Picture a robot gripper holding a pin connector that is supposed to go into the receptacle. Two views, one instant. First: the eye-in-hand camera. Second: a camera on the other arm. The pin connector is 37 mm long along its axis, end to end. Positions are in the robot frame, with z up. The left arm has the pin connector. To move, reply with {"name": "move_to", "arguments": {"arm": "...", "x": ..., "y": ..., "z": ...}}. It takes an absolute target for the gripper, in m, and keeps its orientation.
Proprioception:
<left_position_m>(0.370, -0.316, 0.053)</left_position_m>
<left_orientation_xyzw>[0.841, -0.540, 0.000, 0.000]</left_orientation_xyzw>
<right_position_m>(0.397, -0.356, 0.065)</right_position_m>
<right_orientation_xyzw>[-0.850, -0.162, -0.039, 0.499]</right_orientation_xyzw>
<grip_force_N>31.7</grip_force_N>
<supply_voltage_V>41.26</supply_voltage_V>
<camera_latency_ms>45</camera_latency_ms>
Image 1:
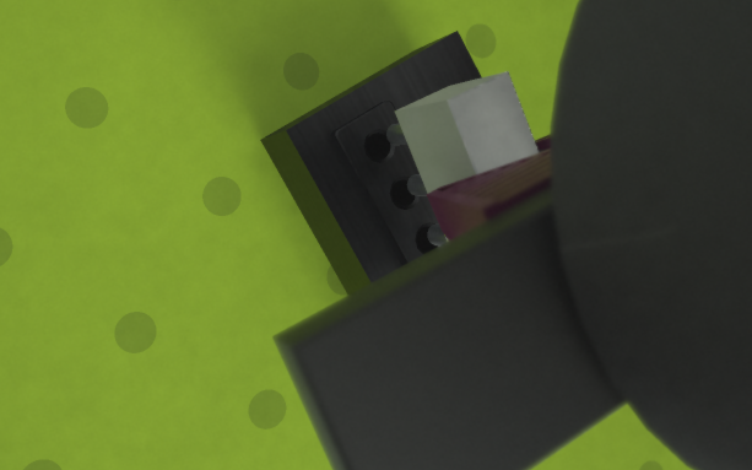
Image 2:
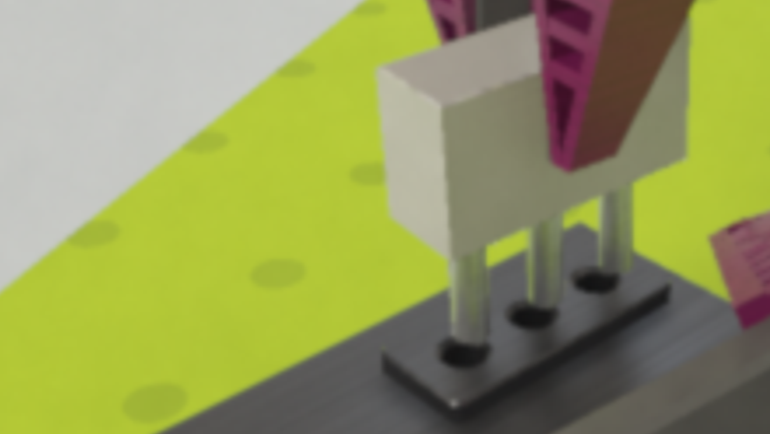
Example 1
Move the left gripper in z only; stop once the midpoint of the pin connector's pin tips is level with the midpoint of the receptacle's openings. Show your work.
Now at (0.370, -0.316, 0.053)
Move by (0.000, 0.000, -0.003)
x: 0.370 + 0.000 = 0.370
y: -0.316 + 0.000 = -0.316
z: 0.053 - 0.003 = 0.050
So: {"name": "move_to", "arguments": {"arm": "left", "x": 0.370, "y": -0.316, "z": 0.050}}
